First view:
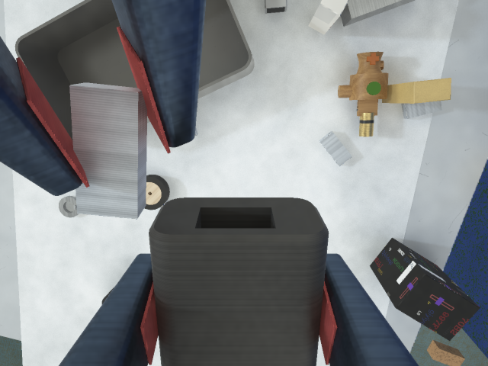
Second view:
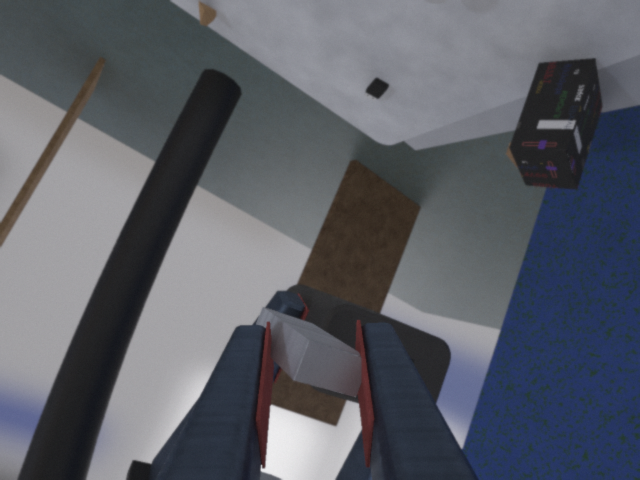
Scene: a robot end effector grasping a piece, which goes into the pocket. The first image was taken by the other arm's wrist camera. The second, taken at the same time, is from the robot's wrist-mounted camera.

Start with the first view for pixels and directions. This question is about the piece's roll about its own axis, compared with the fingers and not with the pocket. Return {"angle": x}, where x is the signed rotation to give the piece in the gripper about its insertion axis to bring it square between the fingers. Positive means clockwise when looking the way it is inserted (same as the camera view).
{"angle": -24}
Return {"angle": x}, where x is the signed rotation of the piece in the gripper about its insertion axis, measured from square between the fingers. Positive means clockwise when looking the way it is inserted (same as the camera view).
{"angle": 24}
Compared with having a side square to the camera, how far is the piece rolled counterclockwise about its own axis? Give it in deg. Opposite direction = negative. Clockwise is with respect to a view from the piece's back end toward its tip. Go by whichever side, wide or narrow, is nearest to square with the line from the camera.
-19
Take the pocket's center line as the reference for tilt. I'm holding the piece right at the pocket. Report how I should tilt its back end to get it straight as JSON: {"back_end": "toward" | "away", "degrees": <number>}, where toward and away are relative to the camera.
{"back_end": "away", "degrees": 2}
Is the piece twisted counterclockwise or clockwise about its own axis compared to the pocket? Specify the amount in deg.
0 deg
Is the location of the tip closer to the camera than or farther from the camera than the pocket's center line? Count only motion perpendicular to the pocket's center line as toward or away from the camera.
farther
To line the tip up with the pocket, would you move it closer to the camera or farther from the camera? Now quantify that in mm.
9.2 mm closer
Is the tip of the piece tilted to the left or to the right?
The tip is tilted to the left.
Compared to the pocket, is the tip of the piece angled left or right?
Left.
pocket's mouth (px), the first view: [235, 217]
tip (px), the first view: [113, 209]
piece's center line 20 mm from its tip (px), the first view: [111, 137]
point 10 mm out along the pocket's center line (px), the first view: [235, 181]
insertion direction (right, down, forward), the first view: [0.00, 0.94, 0.33]
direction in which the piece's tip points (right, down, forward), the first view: [-0.10, 0.94, 0.33]
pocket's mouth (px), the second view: [379, 371]
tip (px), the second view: [282, 329]
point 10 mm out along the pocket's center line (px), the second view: [395, 382]
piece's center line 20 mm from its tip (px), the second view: [310, 351]
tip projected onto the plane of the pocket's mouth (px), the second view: [281, 329]
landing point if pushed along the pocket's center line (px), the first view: [113, 213]
